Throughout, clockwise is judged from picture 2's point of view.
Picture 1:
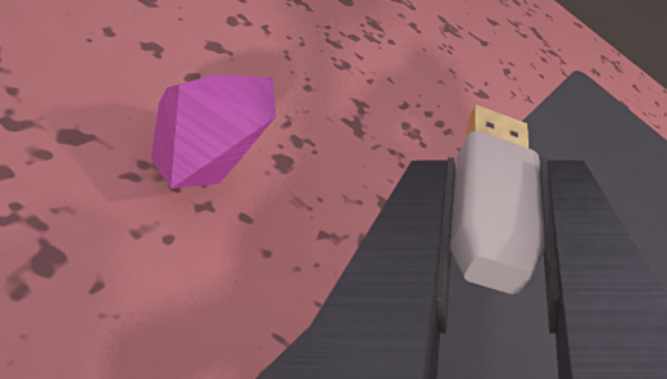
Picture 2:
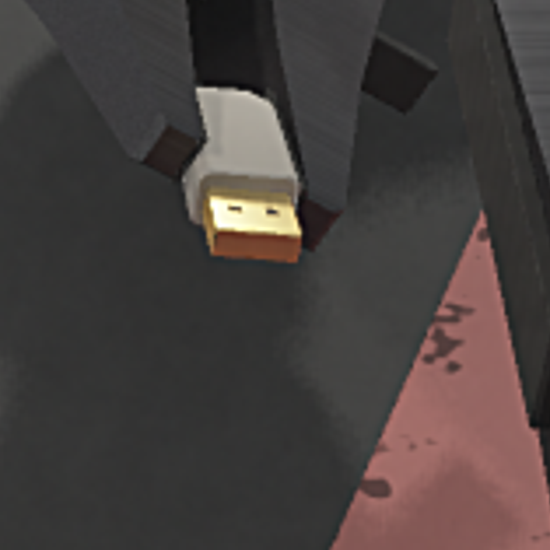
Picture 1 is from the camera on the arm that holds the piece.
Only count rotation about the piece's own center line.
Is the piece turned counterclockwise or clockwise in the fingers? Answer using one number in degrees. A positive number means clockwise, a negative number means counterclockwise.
-24
